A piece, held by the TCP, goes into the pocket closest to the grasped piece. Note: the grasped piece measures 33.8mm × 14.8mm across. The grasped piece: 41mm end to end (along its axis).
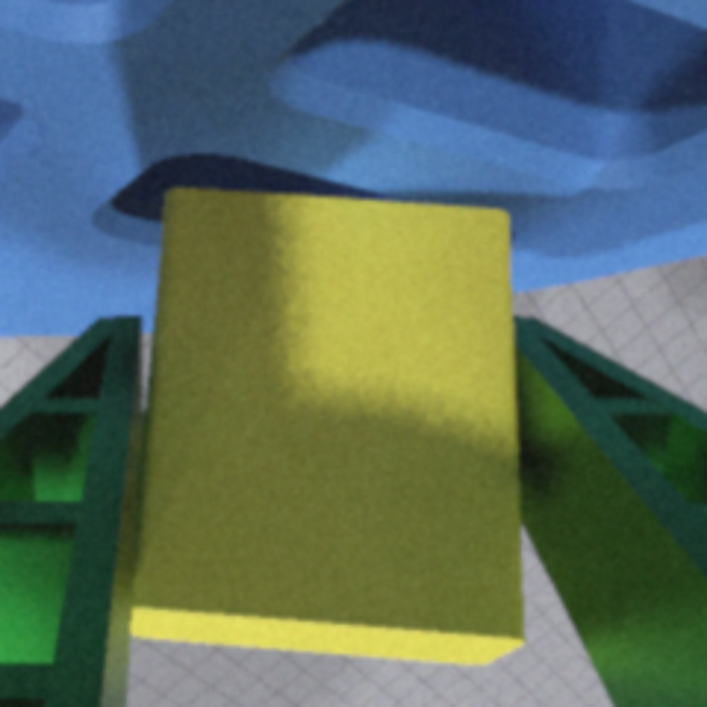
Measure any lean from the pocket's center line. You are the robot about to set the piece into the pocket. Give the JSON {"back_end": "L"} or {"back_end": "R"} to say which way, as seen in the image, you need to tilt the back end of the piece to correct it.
{"back_end": "R"}
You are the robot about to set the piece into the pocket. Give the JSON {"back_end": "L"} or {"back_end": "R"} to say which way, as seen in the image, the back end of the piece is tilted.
{"back_end": "L"}
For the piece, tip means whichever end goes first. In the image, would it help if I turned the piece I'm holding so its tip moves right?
No
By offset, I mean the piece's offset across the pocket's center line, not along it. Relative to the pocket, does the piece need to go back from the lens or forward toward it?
Back from the lens, 4.0 mm.
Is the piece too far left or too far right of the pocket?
right
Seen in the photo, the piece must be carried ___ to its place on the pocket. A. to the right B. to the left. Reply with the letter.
B
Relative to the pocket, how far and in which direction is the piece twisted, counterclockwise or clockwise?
It's twisted 27° counterclockwise.
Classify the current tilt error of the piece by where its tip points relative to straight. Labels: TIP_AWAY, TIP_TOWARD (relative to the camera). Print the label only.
TIP_AWAY
